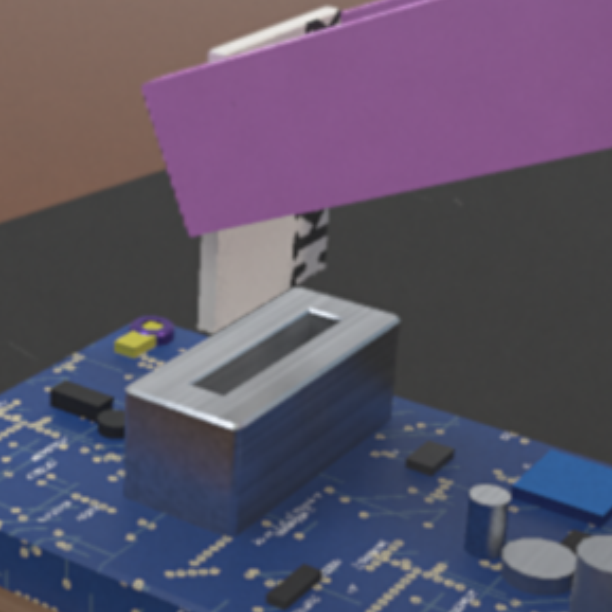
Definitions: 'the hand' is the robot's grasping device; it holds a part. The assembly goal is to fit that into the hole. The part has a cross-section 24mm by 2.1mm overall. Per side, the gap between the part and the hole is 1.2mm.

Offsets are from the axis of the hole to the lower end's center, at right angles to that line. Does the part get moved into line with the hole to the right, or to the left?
right
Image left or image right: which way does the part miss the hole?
Image left
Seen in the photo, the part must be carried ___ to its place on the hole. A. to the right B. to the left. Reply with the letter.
A
